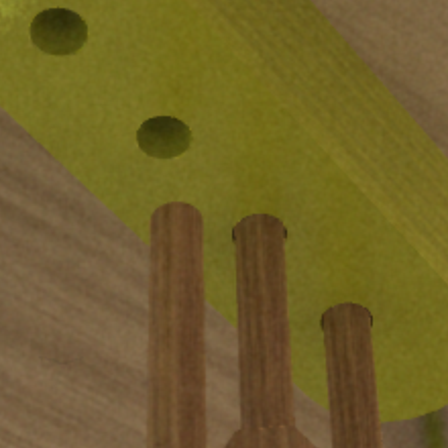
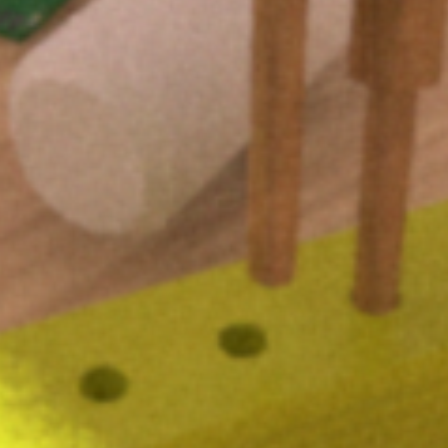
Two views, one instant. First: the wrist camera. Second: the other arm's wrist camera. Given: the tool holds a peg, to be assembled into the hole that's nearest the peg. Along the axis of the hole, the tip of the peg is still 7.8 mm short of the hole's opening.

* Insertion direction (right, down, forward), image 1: [0.01, -0.74, 0.67]
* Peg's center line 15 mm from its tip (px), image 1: (176, 342)
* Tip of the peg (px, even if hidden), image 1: (176, 218)
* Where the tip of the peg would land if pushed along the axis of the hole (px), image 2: (269, 335)
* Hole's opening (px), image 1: (163, 138)
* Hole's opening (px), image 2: (243, 339)

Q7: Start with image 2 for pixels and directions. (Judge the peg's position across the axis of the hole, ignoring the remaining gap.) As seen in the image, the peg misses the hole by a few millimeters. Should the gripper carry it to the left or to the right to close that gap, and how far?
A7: To the left, 3 mm

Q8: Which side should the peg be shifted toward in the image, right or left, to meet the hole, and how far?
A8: Left, 3 mm

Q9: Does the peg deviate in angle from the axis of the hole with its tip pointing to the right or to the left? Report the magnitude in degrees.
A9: 0°
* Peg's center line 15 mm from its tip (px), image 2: (275, 145)

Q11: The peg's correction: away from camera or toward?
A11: Toward the camera.

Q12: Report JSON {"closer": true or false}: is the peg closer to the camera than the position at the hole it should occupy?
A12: {"closer": false}
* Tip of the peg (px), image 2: (271, 274)
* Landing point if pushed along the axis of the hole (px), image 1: (176, 159)
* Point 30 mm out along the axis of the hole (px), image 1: (161, 386)
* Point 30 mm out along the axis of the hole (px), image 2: (247, 81)

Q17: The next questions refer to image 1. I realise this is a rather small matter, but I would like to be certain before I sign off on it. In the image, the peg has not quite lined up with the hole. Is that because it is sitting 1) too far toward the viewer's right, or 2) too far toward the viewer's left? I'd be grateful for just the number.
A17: 1
